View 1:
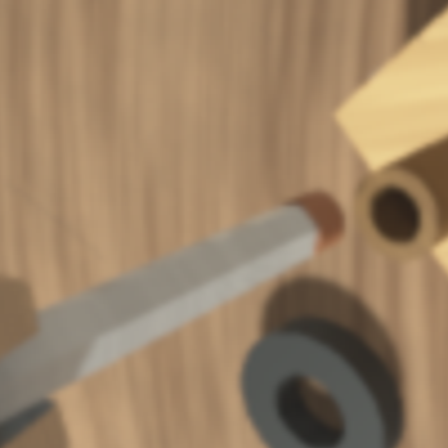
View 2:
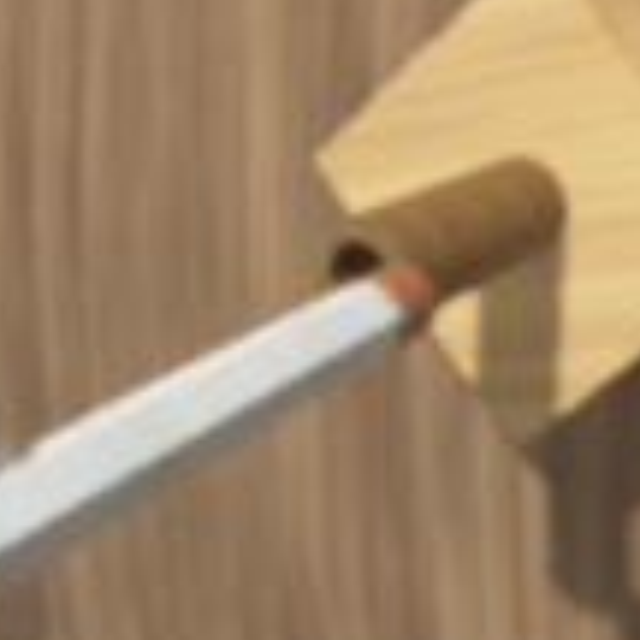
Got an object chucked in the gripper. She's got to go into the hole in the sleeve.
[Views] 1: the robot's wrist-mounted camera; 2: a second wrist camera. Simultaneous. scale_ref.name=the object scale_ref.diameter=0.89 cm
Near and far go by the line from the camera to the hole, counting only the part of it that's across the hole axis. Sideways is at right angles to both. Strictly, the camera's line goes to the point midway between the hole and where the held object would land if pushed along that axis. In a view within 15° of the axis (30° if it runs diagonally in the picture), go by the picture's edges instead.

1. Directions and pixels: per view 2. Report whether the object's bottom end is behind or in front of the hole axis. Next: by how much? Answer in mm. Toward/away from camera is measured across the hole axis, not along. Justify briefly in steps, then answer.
View 2: leading end at [409, 297], hole at [360, 279]
View 1: leading end at [325, 216], hole at [394, 214]
Let g be the gap along the axis, d the offset away from view 2's camera, and s the offset downward in view 2
s ≈ 4.4 mm
In view 2 it looks -4.6 mm out along the axis: 0.62 g + 0.79 d - 0.02 s = -4.6
In view 1 it looks 10.0 mm out along the axis: 0.56 g - 0.82 d - 0.07 s = 10.0
Solving: g = 4.7 mm, d = -9.4 mm
Answer: in front, 9.4 mm
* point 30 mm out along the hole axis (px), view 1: [290, 276]
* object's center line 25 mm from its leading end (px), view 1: [230, 262]
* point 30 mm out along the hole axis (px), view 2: [210, 348]
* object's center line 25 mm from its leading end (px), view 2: [288, 364]
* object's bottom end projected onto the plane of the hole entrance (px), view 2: [428, 287]
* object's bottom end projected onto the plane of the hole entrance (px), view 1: [340, 208]
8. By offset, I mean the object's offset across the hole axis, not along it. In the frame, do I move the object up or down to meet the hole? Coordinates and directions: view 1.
down
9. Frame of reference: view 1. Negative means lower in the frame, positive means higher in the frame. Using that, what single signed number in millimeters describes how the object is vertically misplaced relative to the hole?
+4.9 mm
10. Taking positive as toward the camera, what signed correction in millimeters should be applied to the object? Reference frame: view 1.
+9.1 mm
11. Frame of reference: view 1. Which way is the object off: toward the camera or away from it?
Away from the camera, 9.1 mm.
